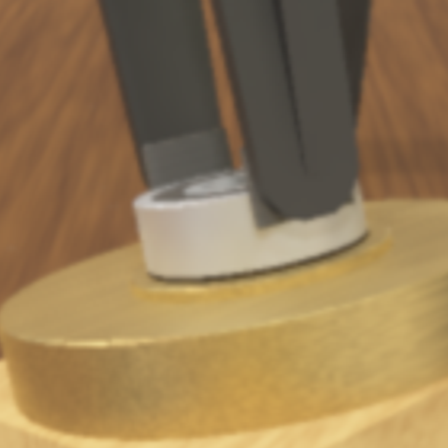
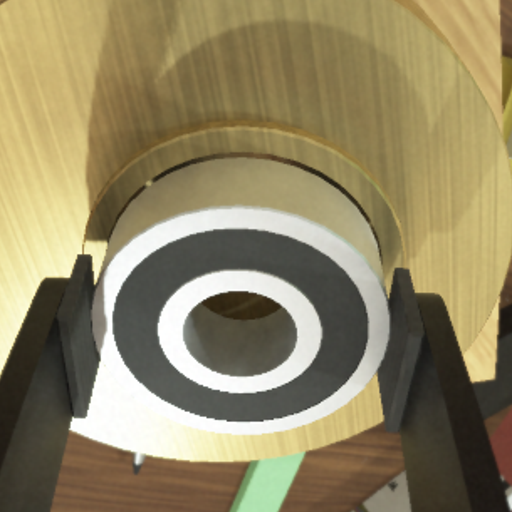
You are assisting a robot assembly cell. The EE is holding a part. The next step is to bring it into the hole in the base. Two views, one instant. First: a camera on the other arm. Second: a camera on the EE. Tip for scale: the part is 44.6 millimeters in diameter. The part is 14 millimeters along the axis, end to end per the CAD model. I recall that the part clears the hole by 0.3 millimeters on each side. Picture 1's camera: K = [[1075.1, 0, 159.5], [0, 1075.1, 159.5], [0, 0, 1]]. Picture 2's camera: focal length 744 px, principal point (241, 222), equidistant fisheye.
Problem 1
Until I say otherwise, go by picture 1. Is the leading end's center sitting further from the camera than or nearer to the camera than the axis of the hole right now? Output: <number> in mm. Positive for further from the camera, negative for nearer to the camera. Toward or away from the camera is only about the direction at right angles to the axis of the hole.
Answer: 0
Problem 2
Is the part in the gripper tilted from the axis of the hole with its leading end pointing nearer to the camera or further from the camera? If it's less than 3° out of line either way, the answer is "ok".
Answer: ok
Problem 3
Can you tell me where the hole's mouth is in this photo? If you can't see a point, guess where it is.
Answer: (257, 251)
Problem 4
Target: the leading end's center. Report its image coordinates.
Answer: (256, 246)
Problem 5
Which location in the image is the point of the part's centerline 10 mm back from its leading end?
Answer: (246, 198)
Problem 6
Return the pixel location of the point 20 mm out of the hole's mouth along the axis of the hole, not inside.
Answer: (238, 154)
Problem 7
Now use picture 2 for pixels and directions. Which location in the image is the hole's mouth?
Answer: (243, 275)
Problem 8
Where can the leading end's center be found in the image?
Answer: (242, 280)
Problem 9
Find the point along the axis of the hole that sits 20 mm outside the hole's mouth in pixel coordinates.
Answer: (239, 360)
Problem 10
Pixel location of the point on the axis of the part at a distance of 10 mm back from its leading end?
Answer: (240, 319)
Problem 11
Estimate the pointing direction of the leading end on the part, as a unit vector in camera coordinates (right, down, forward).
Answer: [0.04, -0.54, 0.84]
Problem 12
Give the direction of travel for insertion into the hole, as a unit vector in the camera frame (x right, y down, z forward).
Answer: [0.03, -0.54, 0.84]
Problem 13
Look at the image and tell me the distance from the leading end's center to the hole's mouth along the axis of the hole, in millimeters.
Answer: 1 mm
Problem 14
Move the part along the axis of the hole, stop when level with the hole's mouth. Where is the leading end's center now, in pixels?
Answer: (243, 276)
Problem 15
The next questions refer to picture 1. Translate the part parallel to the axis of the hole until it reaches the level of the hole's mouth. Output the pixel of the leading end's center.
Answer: (257, 251)
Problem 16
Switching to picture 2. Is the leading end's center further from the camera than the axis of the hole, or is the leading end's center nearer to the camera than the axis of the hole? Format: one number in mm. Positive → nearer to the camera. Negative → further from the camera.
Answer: 0
